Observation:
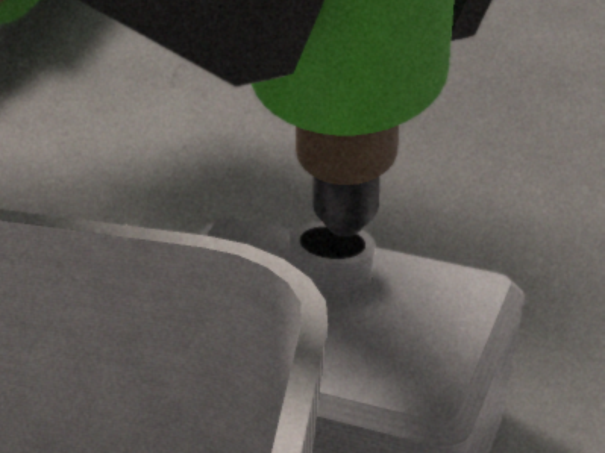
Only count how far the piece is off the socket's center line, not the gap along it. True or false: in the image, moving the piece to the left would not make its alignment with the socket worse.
True
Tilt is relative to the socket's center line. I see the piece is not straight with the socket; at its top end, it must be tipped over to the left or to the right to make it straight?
It must be tipped to the right.
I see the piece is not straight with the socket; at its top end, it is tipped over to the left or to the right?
It is tipped to the left.
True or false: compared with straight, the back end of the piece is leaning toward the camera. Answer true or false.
true
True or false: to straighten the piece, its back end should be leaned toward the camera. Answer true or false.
false
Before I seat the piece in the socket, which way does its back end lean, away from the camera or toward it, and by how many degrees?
Toward the camera, by 19 degrees.
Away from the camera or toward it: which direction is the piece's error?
Toward the camera.
